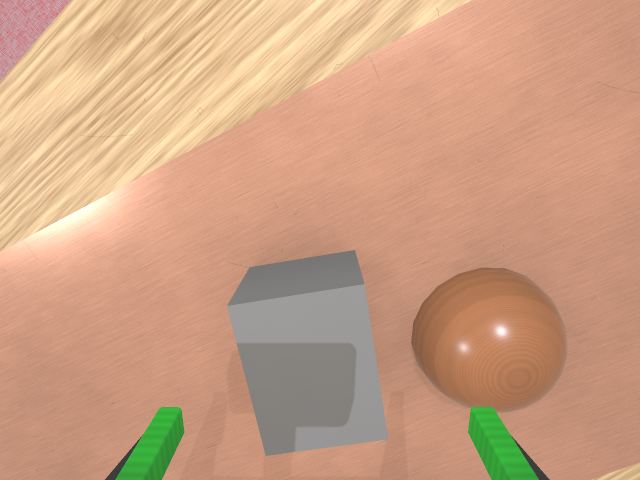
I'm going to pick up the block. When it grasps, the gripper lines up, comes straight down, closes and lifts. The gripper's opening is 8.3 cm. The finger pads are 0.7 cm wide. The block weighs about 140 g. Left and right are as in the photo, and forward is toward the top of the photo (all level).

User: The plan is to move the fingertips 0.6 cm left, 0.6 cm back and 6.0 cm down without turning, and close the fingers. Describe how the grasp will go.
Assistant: It's held firmly, and lifts cleanly.

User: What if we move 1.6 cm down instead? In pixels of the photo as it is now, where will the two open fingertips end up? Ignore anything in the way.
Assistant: (201, 383) and (450, 382)

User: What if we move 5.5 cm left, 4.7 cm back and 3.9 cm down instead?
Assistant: (98, 445) and (292, 445)

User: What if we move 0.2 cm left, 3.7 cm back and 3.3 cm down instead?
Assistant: (217, 438) and (423, 438)

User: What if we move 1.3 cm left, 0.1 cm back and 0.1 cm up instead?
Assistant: (137, 424) and (424, 424)

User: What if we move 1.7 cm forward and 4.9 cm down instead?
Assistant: (223, 297) and (427, 296)
